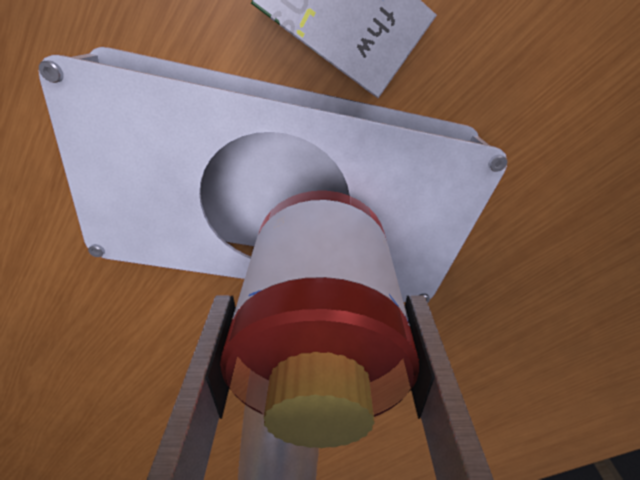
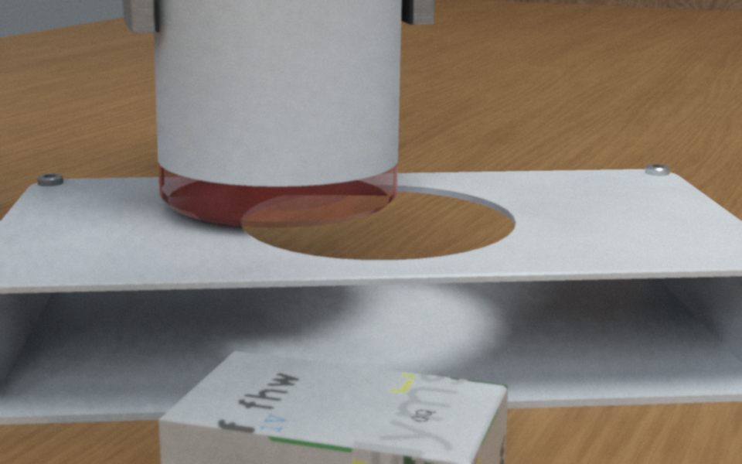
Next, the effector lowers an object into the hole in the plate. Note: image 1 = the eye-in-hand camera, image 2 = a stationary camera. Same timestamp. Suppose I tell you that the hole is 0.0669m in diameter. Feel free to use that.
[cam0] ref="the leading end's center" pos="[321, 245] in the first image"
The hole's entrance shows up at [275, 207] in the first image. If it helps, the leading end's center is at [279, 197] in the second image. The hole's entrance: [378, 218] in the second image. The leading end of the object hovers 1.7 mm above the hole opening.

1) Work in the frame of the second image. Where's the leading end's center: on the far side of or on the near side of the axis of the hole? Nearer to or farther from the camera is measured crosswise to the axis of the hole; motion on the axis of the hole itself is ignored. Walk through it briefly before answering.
The second image: leading end at [279, 197], hole at [378, 218]
The first image: leading end at [321, 245], hole at [275, 207]
Let g be the gap along the axis, d the offset away from the second image's camera, and s the offset to the right in the second image
s ≈ -24.7 mm
In the second image it looks 5.3 mm out along the axis: 0.96 g + 0.27 d + 0.01 s = 5.3
In the first image it looks 12.7 mm out along the axis: 0.51 g + 0.86 d + 0.03 s = 12.7
Solving: g = 1.7 mm, d = 14.6 mm
Answer: far side
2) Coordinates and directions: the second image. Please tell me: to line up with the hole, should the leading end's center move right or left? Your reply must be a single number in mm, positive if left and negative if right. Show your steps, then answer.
Leading end at [279, 197], hole at [378, 218]
Gap along the axis ≈ 1.7 mm
Pushed straight in, it lands at [279, 203]
Its miss has a component of 98.9 px left
Scale that way ≈ 4.0 px/mm
Offset = 98.9 / 4.0 = 24.7 mm
Answer: -24.7
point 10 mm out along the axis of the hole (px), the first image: [273, 218]
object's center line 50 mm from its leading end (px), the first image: [320, 330]
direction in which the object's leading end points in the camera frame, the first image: [0.01, -0.58, 0.82]
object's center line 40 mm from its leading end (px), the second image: [278, 39]
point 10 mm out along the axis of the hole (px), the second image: [378, 178]
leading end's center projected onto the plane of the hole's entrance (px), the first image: [321, 243]
